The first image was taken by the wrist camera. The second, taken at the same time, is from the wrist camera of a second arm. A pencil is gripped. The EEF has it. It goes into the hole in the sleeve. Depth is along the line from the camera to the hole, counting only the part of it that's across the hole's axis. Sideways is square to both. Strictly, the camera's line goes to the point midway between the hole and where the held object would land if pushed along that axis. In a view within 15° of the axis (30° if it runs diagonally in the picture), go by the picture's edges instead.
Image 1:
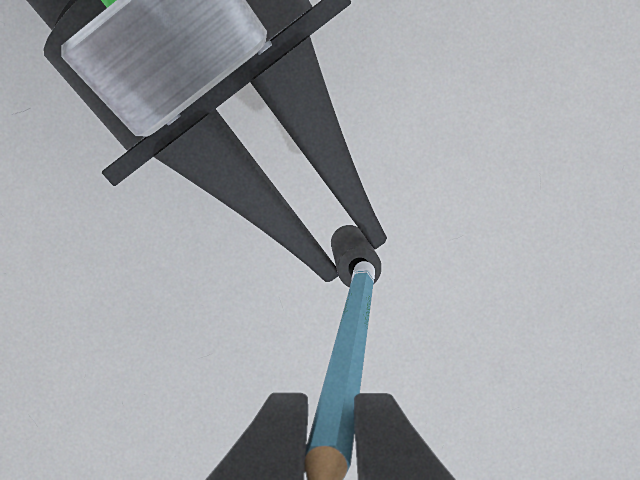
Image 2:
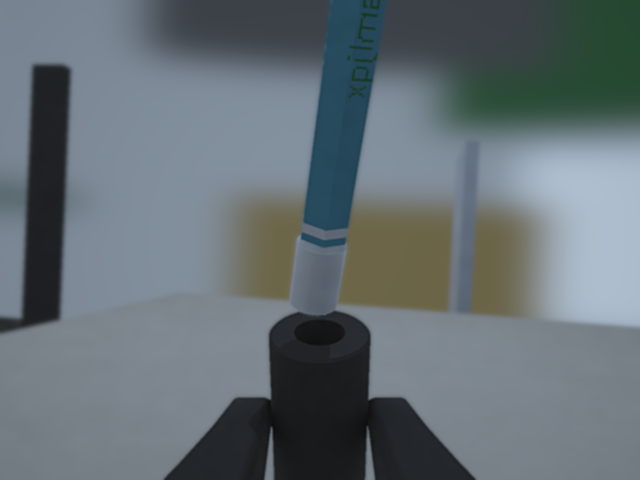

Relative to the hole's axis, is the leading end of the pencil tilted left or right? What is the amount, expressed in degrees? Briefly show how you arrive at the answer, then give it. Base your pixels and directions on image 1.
Leading end at [364, 271]
50 mm back along its center line: [354, 323]
If it were straight, that would be at [387, 323]
The difference has a component of 30.8 px left
At about 4.15 px/mm, that's 30.8 / 4.15 = 7.4 mm
Its back end leans asin(7.4 / 50) = 9° that way, so its leading end points right
So: Right, 9°
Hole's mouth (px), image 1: [359, 268]
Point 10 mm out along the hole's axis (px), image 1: [362, 276]
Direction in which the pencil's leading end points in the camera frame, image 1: [0.13, -0.19, 0.97]
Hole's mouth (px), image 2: [319, 331]
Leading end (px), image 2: [312, 307]
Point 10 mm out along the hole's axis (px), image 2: [319, 269]
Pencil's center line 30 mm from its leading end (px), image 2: [343, 102]
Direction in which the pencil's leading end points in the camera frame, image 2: [-0.13, 0.89, 0.43]
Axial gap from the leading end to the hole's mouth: 3.7 mm
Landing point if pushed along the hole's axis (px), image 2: [312, 329]
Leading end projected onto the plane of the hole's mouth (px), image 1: [363, 268]
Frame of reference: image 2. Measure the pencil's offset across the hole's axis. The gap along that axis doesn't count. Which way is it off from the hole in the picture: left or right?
Left
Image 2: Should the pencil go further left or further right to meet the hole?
right
